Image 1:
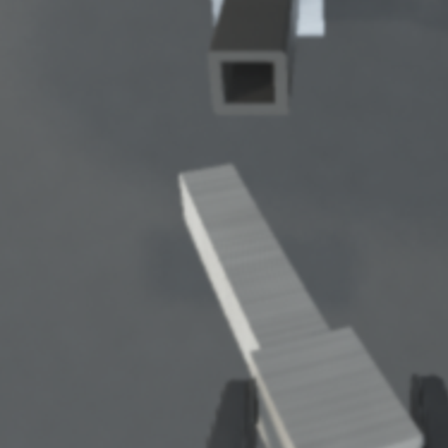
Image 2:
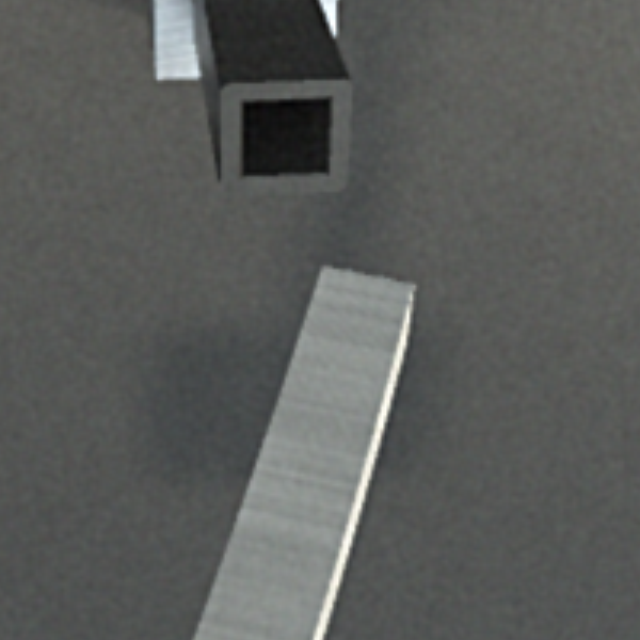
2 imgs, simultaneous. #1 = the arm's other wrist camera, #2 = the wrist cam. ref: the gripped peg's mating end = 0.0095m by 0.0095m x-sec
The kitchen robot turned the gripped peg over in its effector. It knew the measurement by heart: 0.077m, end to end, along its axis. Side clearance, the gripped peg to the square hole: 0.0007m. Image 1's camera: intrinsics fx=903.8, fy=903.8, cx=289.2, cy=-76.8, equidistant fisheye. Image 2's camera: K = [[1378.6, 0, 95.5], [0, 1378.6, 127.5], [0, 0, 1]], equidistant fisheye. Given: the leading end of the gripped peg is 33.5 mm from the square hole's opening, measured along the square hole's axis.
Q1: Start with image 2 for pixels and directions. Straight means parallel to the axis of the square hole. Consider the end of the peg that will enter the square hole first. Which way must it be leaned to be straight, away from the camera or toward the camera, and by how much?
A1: Away from the camera, 6°
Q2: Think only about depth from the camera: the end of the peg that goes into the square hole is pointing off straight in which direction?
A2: Toward the camera
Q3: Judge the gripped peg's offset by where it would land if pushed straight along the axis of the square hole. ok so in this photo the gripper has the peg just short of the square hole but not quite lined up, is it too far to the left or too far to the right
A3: too far to the right
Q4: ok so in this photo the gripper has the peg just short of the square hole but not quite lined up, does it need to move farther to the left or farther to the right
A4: farther to the left
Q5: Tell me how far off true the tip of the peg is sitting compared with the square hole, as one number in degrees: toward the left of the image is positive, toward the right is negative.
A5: -24°
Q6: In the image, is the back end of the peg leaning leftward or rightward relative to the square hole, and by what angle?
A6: Leftward, 24°
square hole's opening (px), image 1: (248, 84)
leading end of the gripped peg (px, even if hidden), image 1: (207, 190)
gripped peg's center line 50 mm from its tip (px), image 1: (293, 358)
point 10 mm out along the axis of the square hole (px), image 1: (243, 112)
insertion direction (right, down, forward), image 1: [0.06, -0.41, 0.91]
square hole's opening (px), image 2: (285, 139)
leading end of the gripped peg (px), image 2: (366, 302)
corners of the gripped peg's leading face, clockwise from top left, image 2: (328, 266), (409, 282), (402, 336), (324, 319)
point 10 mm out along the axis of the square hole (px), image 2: (297, 183)
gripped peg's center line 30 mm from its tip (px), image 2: (292, 544)
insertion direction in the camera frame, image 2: [-0.02, -0.51, 0.86]
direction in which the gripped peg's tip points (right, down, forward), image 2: [0.34, -0.65, 0.68]
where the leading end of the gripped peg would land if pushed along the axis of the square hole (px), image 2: (317, 136)
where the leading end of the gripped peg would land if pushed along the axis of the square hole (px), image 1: (230, 84)
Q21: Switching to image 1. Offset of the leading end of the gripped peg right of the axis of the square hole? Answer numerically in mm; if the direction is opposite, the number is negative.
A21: -3.8
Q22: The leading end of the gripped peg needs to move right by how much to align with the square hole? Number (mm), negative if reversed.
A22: 3.8
